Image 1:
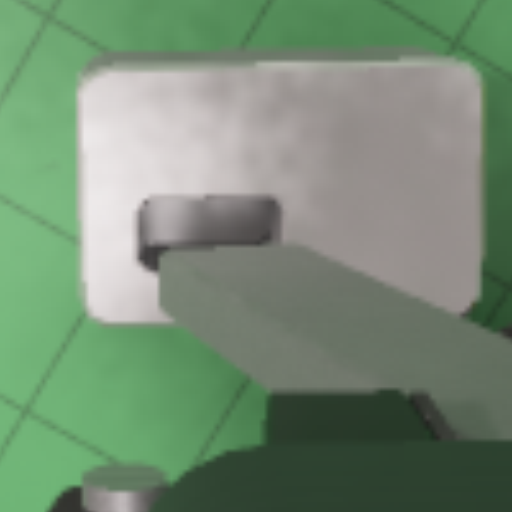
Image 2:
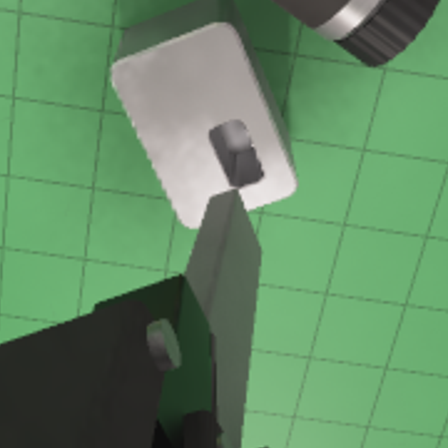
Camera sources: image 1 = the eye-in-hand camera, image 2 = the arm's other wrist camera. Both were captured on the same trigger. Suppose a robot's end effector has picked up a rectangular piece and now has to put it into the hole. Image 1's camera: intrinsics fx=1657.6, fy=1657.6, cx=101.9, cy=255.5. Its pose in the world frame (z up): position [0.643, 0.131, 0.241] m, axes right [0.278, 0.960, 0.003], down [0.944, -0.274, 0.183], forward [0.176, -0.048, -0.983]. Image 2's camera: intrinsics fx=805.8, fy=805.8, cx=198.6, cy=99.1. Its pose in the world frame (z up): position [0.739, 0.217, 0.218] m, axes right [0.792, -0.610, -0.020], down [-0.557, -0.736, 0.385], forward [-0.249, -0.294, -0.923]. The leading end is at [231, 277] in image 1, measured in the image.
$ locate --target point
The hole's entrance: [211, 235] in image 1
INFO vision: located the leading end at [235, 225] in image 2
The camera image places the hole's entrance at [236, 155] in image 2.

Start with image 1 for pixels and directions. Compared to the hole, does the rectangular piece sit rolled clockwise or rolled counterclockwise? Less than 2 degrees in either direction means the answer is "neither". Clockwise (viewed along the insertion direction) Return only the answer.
neither

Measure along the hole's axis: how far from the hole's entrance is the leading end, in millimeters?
35 mm

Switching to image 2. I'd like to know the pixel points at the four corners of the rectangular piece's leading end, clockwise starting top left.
[210, 198], [236, 189], [261, 252], [235, 261]

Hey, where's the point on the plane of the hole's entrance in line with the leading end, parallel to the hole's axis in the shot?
[232, 157]

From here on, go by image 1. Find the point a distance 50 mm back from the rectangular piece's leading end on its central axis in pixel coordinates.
[403, 377]

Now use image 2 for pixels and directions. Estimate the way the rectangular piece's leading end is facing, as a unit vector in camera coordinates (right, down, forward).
[0.12, -0.20, 0.97]

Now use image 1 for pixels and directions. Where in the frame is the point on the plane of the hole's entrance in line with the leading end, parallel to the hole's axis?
[210, 226]

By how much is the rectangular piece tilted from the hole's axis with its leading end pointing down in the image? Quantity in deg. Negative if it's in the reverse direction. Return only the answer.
1

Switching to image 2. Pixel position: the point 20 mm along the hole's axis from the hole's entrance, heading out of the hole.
[238, 191]

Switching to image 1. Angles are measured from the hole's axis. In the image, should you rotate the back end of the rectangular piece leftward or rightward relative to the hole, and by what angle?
Leftward, 12°

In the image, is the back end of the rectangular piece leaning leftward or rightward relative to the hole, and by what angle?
Rightward, 12°

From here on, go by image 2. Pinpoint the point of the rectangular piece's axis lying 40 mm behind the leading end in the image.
[219, 301]

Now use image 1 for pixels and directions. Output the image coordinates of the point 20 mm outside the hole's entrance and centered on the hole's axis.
[221, 262]

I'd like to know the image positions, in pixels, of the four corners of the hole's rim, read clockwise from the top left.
[137, 200], [284, 197], [284, 270], [138, 272]

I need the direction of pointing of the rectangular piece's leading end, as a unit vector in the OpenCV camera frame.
[-0.22, -0.16, 0.96]

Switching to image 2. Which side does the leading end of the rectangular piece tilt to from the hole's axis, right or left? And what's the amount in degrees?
right, 5 degrees

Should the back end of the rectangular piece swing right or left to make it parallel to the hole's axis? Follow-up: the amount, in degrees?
right, 5 degrees
